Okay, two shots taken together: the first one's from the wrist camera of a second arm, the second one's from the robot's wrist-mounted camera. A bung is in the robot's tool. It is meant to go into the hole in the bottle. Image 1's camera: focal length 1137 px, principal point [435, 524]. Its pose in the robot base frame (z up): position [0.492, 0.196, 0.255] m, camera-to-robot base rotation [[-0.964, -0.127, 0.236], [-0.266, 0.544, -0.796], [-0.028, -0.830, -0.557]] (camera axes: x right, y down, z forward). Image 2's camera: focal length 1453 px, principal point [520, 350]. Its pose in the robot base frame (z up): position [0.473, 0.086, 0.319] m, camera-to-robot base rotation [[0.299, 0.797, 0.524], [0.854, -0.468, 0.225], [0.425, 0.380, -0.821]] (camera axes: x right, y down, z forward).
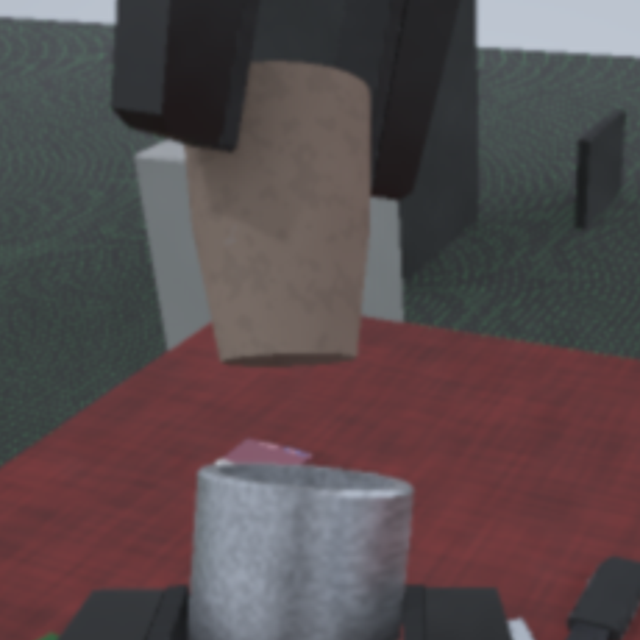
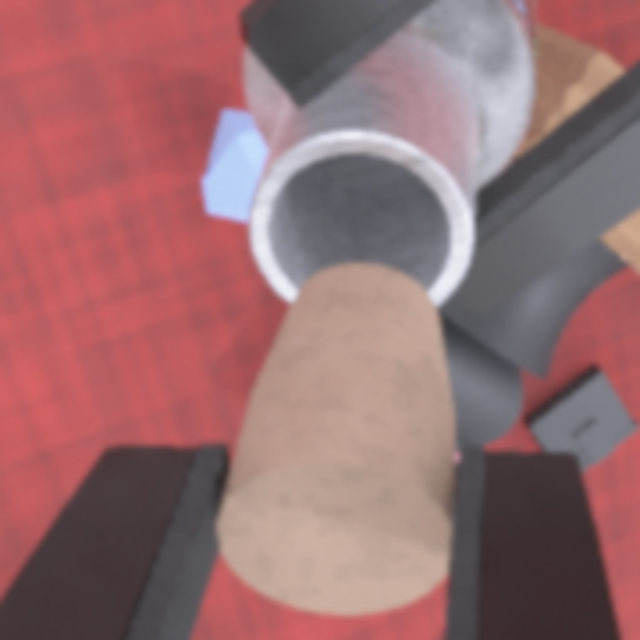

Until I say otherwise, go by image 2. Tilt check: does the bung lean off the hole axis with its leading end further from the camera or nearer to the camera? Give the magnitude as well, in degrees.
nearer, 10°
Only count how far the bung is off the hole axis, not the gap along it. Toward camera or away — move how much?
1.9 mm toward the camera.
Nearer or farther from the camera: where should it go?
nearer
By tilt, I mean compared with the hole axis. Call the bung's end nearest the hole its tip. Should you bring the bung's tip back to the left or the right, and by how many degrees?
The right, 2°
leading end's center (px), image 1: [289, 360]
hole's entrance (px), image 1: [307, 476]
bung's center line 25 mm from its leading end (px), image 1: [275, 96]
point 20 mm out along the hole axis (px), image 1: [324, 268]
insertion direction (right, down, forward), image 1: [-0.09, 0.99, 0.14]
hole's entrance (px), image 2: [359, 236]
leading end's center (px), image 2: [365, 320]
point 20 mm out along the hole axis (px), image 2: [336, 354]
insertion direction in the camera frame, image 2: [0.00, -0.55, 0.84]
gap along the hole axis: 11.0 mm
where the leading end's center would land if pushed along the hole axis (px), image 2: [375, 257]
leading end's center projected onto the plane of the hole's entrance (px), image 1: [280, 473]
